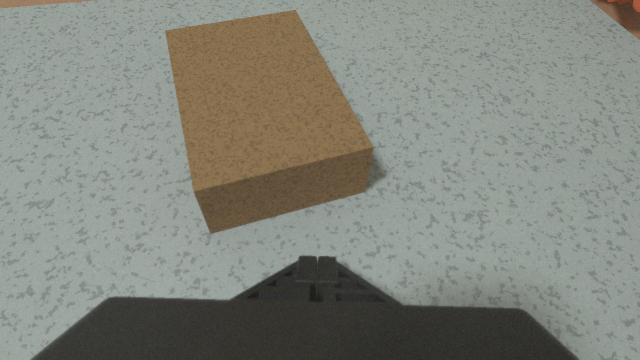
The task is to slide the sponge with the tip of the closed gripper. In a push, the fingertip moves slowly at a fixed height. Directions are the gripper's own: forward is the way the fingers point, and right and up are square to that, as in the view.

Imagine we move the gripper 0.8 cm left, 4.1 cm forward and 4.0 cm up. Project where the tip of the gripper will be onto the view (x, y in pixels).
[303, 151]

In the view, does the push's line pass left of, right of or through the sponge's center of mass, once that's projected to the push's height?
Right of it

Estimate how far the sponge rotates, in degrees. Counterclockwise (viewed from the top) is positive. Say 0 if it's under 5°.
8
